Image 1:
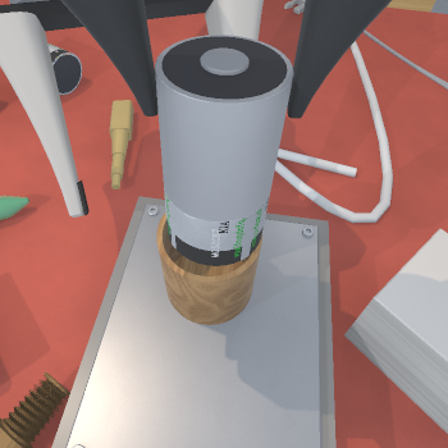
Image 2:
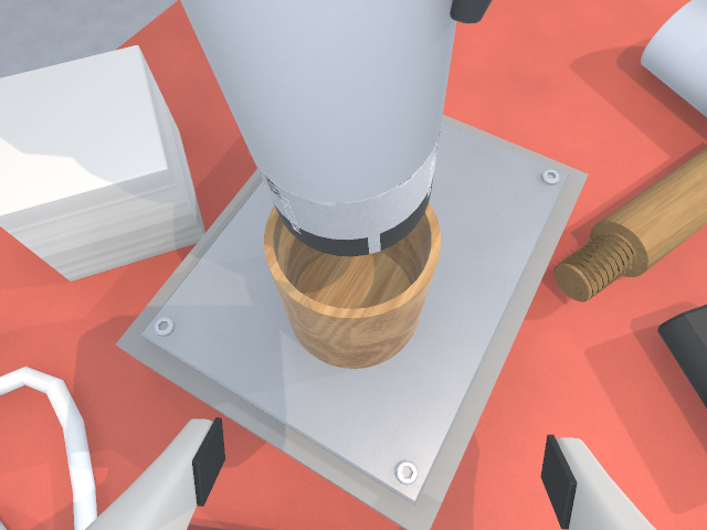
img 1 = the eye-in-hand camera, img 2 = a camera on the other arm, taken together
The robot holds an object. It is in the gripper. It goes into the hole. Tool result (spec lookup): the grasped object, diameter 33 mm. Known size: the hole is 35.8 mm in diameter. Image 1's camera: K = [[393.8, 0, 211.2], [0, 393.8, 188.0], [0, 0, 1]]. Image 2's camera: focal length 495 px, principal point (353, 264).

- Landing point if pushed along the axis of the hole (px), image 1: (214, 244)
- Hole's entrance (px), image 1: (209, 233)
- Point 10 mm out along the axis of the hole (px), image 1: (209, 218)
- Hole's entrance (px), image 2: (352, 234)
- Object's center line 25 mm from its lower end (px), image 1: (217, 174)
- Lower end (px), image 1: (214, 226)
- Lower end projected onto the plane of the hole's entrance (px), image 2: (352, 215)
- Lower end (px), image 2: (351, 184)
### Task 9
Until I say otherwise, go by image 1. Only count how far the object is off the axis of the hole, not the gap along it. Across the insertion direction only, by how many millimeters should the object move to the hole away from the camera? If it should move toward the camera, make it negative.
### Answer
+5 mm
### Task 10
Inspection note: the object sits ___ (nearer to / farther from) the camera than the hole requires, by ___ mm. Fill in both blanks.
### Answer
Nearer to, 5 mm
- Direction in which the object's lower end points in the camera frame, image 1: [-0.03, 0.70, 0.71]
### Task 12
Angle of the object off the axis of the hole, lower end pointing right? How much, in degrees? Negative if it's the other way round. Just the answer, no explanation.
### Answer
-2
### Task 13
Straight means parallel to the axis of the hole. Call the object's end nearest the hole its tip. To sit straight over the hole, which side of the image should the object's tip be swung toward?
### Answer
Right
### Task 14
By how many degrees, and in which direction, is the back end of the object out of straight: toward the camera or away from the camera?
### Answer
6°, away from the camera
